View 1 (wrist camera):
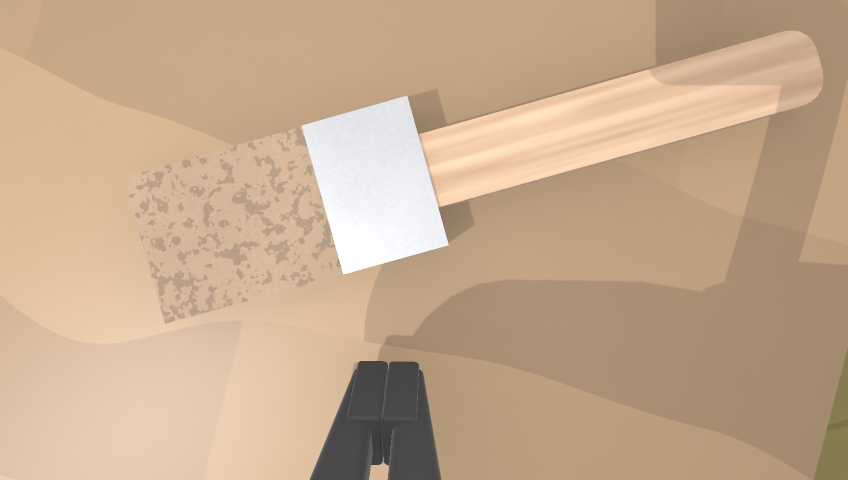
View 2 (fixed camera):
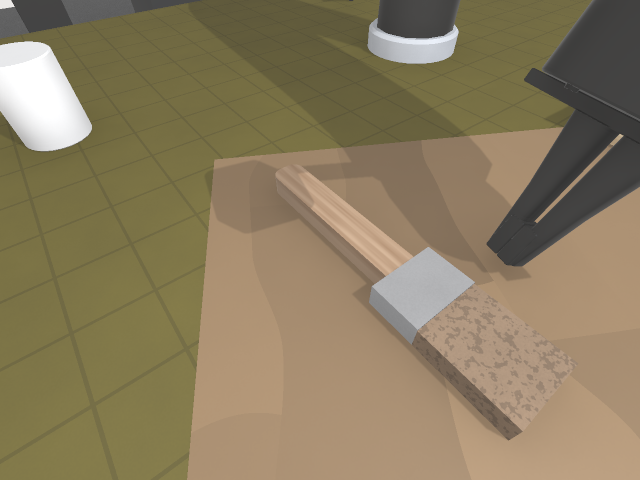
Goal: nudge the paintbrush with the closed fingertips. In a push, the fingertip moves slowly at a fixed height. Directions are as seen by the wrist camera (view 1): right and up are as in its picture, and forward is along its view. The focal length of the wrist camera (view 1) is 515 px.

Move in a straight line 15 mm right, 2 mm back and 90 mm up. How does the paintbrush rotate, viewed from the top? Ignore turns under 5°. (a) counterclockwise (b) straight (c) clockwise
c

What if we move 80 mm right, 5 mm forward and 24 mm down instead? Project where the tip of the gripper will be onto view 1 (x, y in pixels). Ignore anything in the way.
[700, 470]

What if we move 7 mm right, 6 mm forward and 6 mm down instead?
[418, 400]
